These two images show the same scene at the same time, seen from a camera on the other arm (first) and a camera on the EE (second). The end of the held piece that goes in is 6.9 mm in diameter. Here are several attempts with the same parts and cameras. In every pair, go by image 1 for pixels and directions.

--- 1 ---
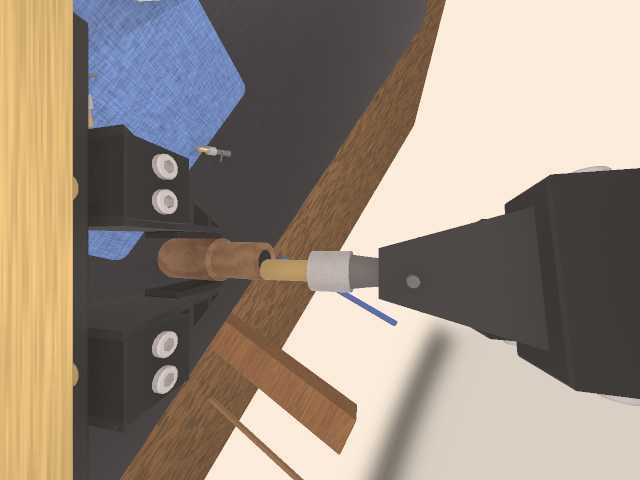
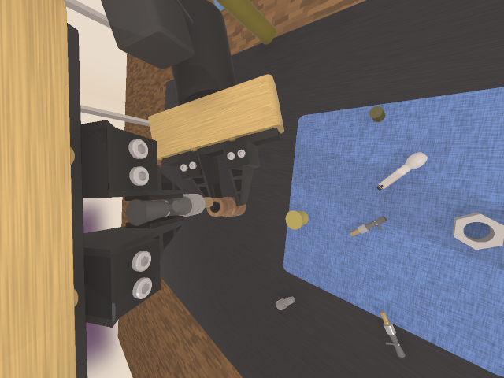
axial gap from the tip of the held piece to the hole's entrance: 3 mm

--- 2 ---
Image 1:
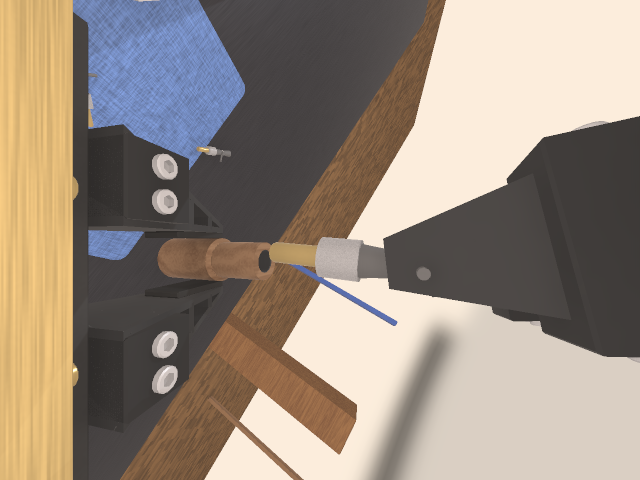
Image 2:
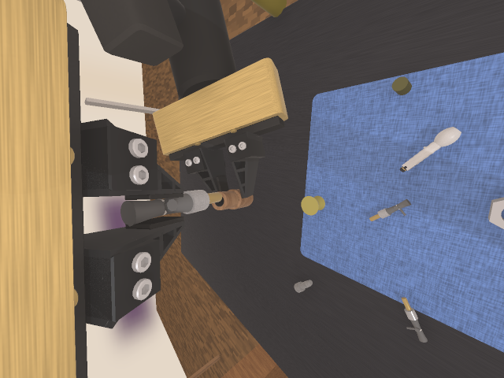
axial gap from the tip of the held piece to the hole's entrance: 5 mm
